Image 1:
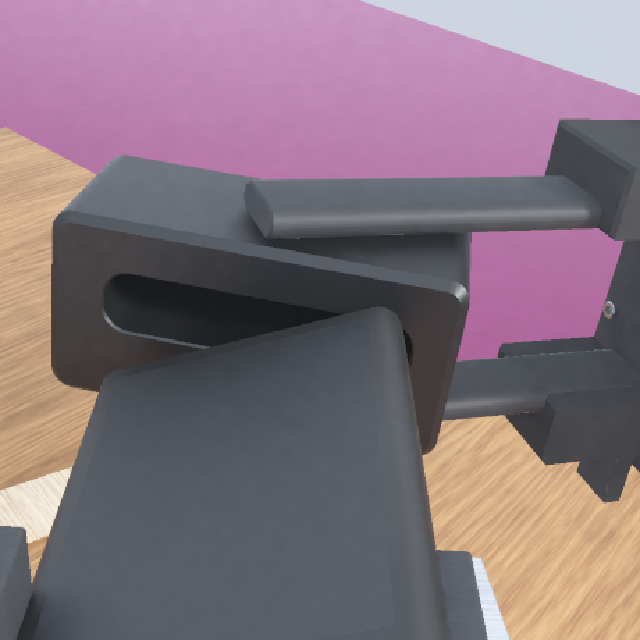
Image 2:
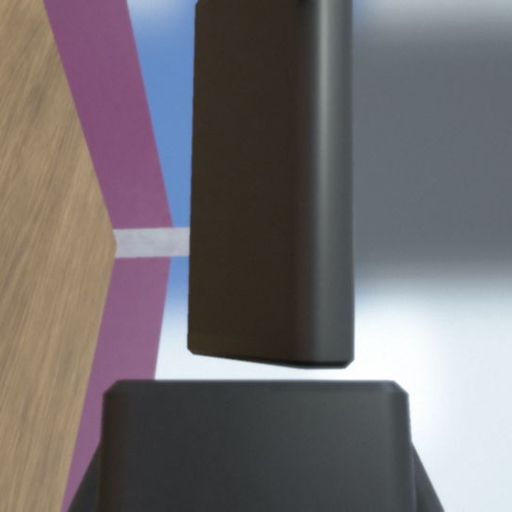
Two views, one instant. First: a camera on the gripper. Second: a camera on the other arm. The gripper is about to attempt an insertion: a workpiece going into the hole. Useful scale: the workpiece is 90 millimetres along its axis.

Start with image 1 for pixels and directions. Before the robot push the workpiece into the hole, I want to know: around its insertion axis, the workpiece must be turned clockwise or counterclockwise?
Clockwise

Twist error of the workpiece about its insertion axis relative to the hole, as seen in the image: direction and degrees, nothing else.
counterclockwise 23°

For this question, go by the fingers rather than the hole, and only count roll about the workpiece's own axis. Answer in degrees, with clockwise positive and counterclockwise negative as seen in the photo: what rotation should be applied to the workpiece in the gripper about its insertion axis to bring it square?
+19°

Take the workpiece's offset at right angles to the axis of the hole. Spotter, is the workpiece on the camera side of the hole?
No

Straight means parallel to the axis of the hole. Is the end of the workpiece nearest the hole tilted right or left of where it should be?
left

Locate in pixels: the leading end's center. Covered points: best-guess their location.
x=249, y=359

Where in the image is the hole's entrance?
x=254, y=328

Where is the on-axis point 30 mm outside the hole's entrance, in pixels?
x=221, y=406

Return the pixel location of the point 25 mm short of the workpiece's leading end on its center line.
x=241, y=429

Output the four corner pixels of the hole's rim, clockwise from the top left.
x=104, y=271, x=415, y=329, x=404, y=386, x=102, y=327

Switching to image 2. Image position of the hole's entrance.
x=273, y=392

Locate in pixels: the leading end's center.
x=254, y=360

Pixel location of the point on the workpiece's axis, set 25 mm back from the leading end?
x=256, y=238

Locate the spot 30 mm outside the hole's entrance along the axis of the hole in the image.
x=272, y=249

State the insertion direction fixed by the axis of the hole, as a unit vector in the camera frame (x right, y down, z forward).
[0.00, 0.97, -0.25]

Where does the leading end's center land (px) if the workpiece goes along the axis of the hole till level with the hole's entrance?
x=254, y=392

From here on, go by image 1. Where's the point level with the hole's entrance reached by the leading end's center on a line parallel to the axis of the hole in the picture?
x=256, y=344

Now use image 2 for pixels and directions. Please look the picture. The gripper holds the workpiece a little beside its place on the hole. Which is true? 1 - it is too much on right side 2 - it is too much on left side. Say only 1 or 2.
2

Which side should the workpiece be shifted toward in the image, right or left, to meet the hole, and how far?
Right, 3.7 mm
